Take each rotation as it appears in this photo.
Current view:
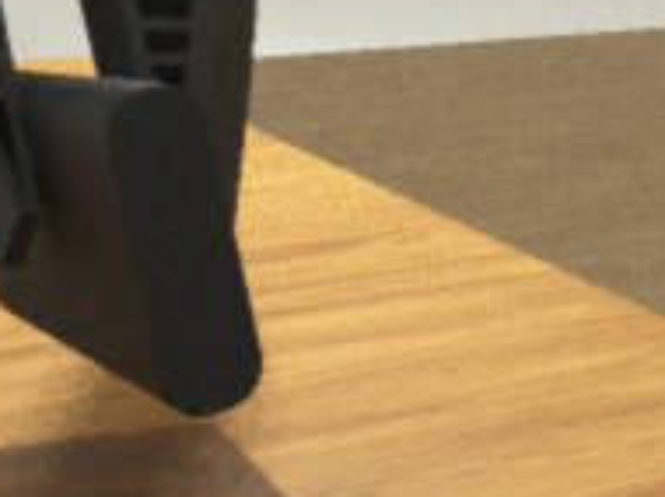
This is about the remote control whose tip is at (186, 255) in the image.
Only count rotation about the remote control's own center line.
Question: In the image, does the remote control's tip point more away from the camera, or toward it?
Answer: toward

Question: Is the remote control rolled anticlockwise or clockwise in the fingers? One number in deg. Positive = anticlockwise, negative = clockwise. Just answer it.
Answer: 15
